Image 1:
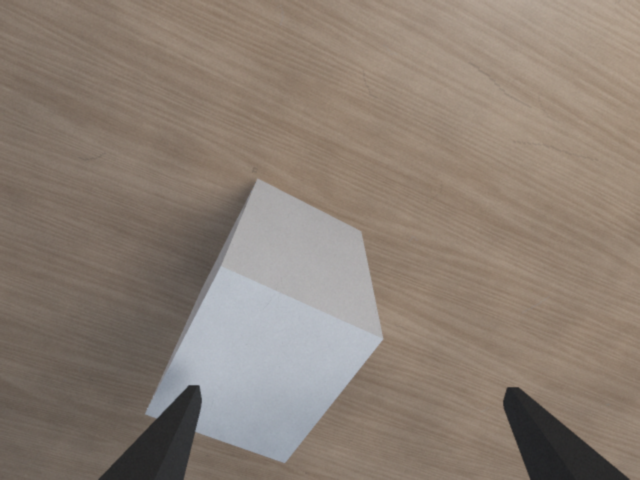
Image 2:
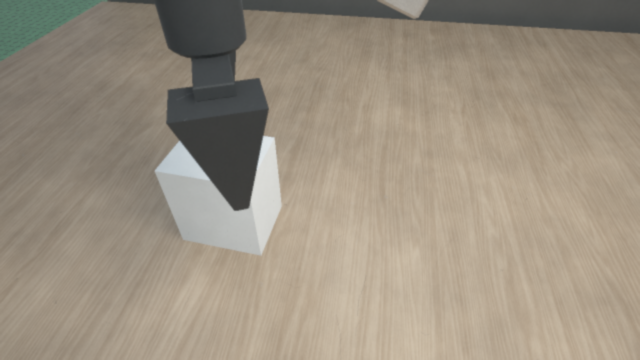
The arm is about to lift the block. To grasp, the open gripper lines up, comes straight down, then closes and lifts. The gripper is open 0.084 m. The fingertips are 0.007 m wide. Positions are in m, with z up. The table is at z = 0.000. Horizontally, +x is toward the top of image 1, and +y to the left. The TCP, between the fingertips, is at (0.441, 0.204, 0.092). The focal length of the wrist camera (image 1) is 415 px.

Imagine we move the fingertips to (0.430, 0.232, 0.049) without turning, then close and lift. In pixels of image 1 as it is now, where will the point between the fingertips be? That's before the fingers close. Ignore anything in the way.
(268, 326)

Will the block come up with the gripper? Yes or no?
Yes
